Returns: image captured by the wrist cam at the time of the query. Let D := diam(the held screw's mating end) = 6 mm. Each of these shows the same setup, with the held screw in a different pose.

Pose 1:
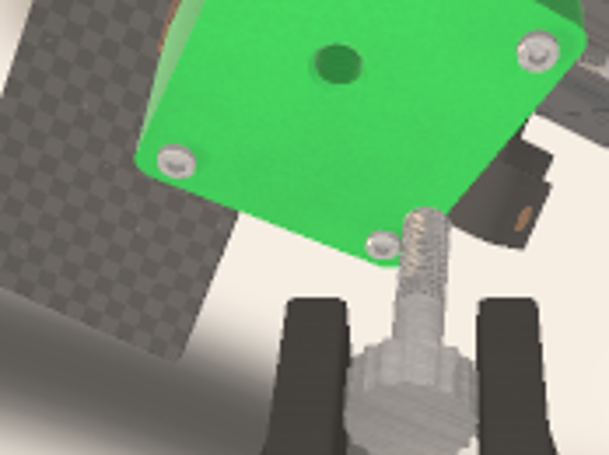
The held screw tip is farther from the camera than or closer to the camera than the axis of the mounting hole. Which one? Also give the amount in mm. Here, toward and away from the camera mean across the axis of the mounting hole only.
farther, 2.6 mm
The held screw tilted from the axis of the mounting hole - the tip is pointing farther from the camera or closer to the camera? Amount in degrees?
farther, 3°
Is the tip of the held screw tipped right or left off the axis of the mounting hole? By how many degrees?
right, 3°
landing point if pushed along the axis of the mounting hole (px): [428, 91]

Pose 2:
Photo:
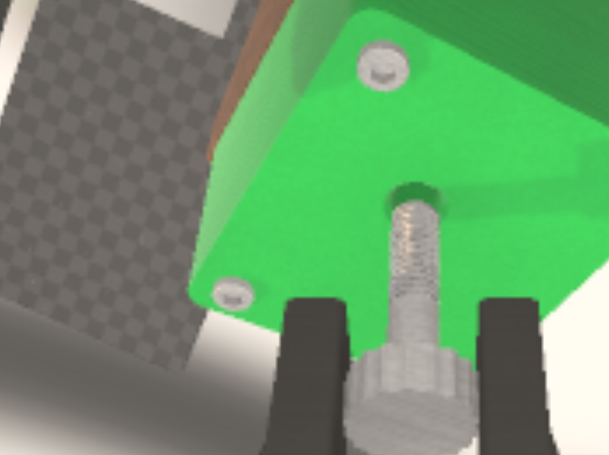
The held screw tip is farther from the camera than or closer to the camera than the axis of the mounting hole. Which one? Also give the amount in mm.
0.0 mm
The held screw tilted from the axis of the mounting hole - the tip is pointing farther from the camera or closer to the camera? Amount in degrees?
0°
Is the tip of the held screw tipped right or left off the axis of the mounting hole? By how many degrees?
0°
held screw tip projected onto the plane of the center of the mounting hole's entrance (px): [415, 206]

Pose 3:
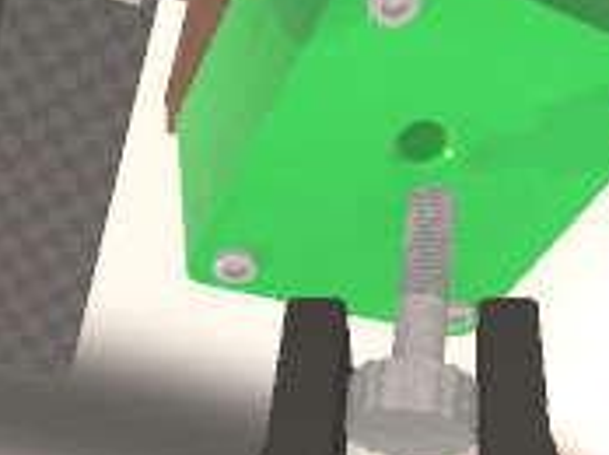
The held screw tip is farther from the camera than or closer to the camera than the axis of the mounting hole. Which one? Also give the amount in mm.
farther, 3.6 mm
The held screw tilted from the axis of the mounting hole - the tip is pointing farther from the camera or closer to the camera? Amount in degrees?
closer, 5°
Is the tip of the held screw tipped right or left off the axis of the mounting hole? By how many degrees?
right, 16°
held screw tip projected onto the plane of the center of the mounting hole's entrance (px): [425, 168]

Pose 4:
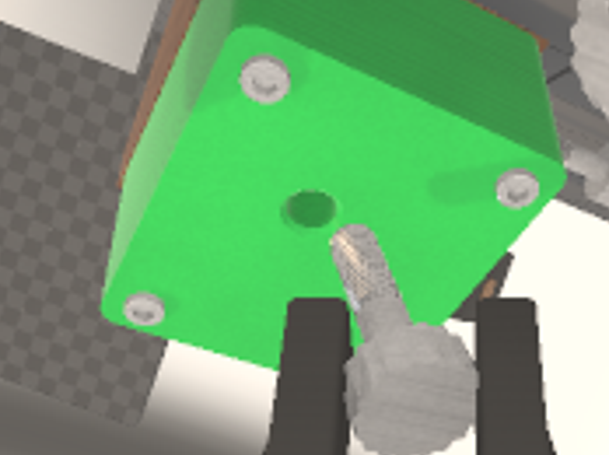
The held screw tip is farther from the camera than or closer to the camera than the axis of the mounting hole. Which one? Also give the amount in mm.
closer, 2.1 mm
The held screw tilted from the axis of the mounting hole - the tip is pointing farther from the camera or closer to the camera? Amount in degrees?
farther, 9°
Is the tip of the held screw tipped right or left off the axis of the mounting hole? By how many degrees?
left, 12°
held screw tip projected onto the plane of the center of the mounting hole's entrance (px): [351, 202]

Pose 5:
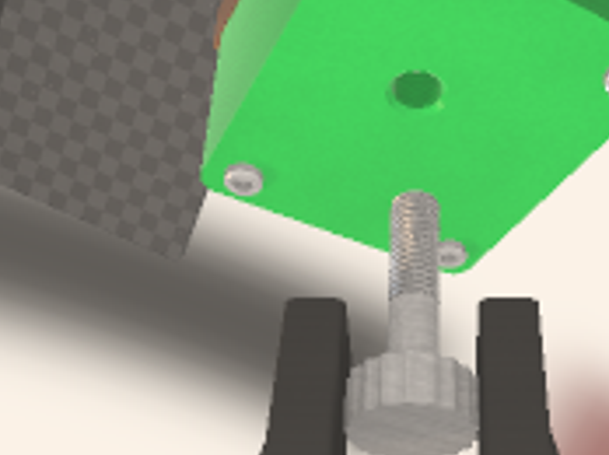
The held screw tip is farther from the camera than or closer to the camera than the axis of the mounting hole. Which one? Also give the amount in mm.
closer, 0.1 mm
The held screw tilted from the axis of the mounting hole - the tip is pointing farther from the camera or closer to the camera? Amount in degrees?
0°
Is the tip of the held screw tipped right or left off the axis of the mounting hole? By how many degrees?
0°
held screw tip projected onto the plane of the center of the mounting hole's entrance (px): [417, 93]
